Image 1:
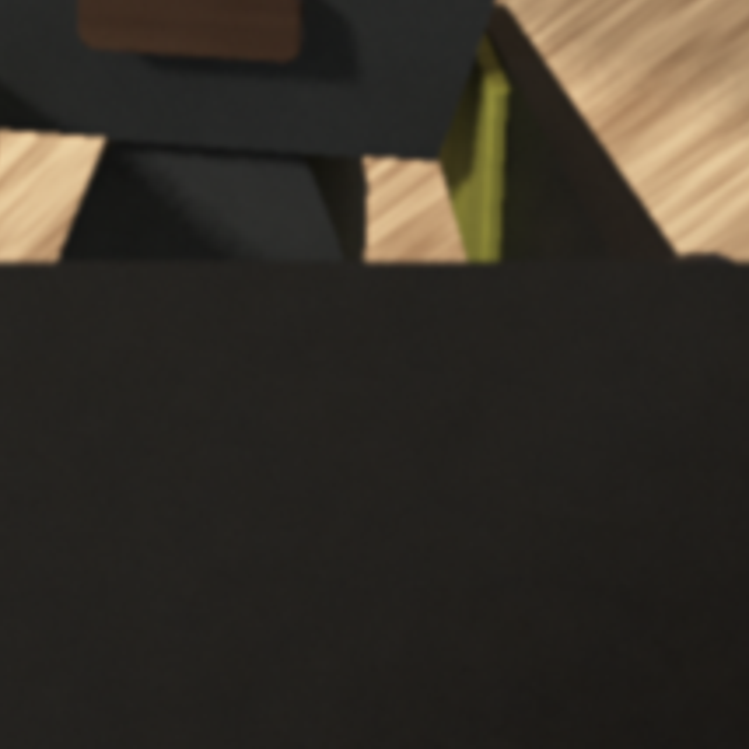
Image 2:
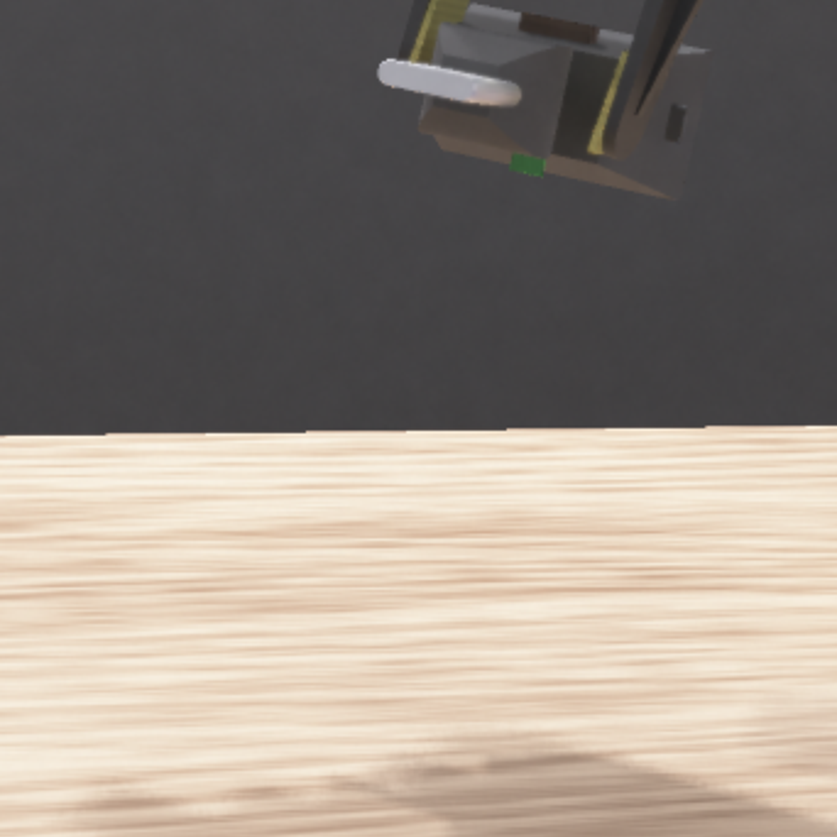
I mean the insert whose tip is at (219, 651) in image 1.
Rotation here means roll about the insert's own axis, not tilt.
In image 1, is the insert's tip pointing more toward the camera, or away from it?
Away

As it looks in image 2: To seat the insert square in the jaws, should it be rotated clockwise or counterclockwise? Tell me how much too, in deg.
Clockwise, 8°

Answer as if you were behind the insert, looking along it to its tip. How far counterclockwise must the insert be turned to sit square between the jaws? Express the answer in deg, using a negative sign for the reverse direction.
+8

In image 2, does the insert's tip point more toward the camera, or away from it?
Toward
